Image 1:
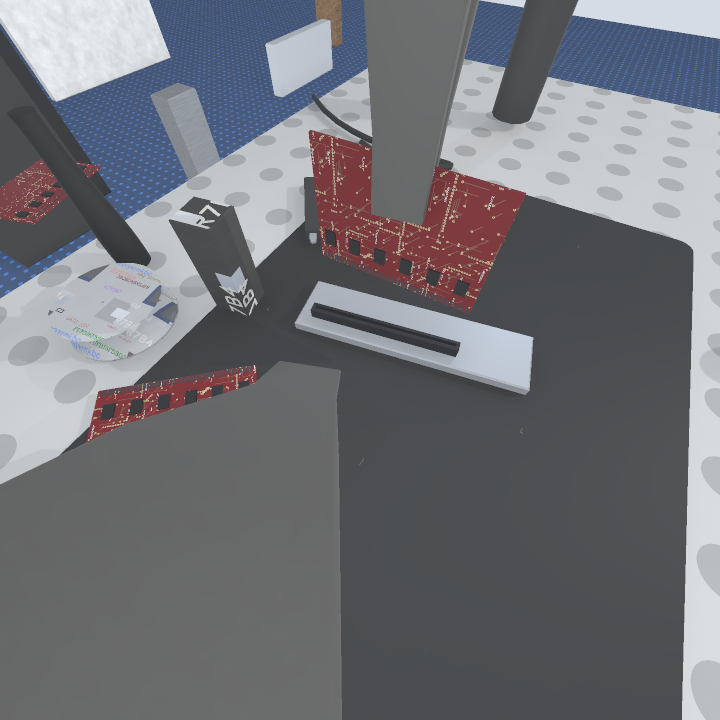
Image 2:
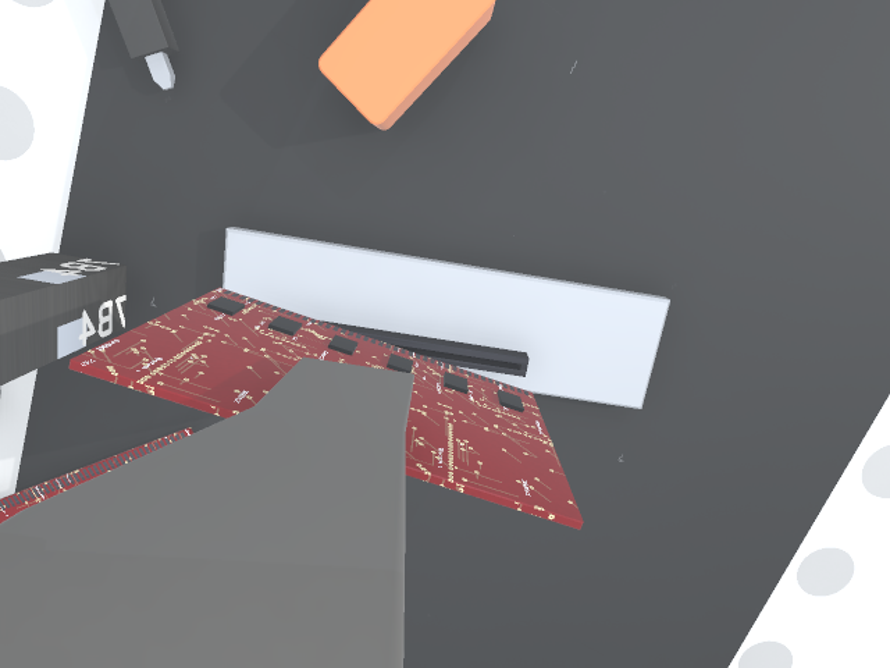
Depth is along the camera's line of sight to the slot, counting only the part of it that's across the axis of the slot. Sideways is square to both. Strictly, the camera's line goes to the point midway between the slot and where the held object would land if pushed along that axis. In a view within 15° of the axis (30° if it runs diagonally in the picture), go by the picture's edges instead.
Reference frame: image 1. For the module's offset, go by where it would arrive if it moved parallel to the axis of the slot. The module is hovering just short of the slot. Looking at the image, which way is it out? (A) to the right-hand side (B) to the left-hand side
A
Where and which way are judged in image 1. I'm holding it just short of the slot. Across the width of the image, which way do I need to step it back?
To the left.
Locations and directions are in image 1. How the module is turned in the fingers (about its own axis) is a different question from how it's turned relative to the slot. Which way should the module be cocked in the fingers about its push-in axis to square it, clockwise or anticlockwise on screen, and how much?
anticlockwise, 10°
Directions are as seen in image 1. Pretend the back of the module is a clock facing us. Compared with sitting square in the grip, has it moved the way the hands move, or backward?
It has moved the way the hands move, 10°.
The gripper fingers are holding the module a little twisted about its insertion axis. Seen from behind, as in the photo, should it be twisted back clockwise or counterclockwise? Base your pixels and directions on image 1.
Counterclockwise
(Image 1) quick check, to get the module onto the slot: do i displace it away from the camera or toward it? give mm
toward the camera, 8 mm
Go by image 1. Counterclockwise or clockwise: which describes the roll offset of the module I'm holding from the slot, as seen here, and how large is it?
Clockwise, 10°.
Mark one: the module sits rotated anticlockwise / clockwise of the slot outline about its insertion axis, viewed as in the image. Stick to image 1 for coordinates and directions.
clockwise
